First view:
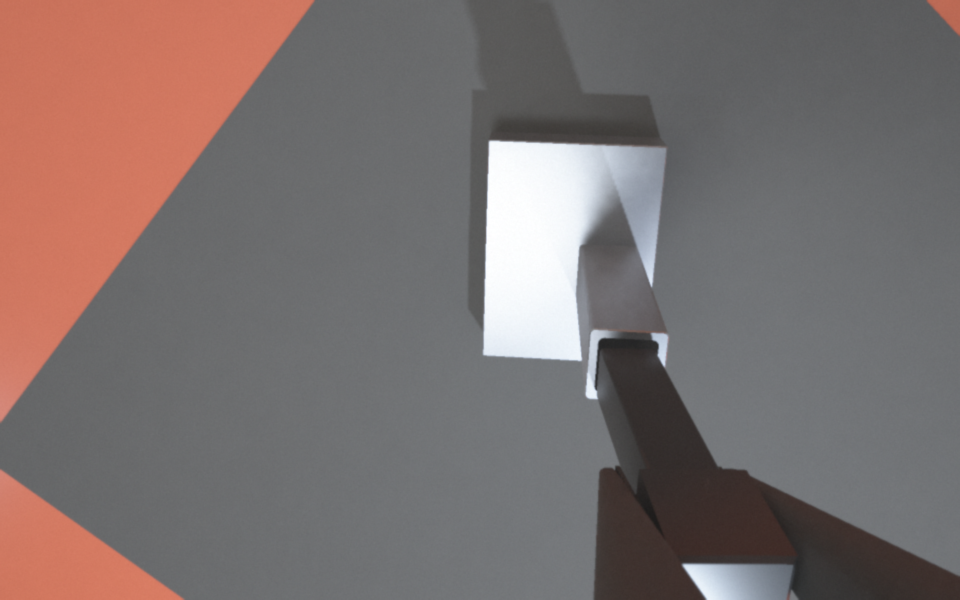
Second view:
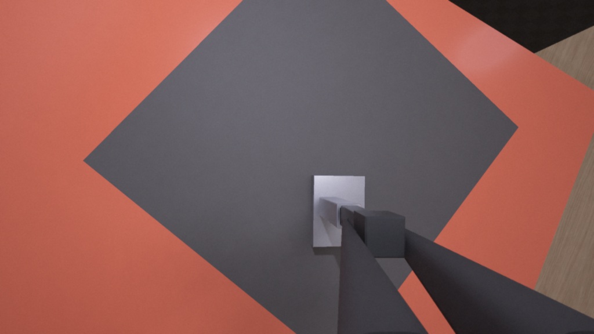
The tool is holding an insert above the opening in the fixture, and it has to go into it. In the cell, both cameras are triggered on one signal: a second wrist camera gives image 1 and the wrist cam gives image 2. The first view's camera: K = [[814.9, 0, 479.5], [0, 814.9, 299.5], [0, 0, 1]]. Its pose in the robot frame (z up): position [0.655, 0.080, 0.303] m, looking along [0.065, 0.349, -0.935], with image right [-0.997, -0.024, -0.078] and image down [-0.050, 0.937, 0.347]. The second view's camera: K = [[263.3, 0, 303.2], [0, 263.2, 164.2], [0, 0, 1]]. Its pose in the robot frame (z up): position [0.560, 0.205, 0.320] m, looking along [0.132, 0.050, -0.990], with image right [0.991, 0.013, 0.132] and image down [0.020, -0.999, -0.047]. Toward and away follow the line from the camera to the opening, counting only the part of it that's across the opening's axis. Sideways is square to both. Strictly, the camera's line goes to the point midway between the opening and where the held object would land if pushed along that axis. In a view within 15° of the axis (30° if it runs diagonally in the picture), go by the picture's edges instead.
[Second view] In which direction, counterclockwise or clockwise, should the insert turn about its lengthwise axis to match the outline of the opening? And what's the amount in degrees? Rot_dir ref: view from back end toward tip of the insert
0 deg
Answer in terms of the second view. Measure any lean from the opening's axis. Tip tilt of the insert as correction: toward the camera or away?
As correction, the tip should be tilted 5° toward the camera.
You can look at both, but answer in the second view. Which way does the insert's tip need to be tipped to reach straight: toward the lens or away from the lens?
Toward the lens, by 5°.
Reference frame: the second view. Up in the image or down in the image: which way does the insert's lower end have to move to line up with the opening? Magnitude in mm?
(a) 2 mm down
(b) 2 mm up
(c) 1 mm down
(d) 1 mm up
a
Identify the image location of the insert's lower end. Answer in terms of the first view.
(625, 374)
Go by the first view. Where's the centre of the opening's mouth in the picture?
(626, 366)
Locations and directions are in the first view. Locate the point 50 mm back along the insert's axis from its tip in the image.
(670, 477)
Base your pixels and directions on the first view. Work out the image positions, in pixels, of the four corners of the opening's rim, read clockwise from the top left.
(598, 337), (659, 340), (653, 395), (593, 391)
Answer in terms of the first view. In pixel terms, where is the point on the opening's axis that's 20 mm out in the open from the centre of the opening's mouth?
(633, 400)
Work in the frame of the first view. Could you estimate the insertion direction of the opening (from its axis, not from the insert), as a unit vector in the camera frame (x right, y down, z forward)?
[0.08, -0.35, 0.93]
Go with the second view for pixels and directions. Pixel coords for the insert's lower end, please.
(349, 214)
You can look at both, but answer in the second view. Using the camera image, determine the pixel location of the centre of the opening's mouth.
(349, 216)
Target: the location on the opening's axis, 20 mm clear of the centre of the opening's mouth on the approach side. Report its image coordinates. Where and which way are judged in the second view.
(357, 219)
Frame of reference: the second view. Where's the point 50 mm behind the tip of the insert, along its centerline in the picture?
(365, 224)
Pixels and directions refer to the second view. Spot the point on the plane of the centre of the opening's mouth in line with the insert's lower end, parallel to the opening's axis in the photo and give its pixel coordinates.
(349, 214)
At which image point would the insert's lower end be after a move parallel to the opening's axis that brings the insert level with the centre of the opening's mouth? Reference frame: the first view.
(625, 372)
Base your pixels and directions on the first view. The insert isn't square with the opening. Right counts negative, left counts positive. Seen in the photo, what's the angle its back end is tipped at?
-6°
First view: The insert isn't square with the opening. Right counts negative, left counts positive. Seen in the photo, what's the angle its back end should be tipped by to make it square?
6°
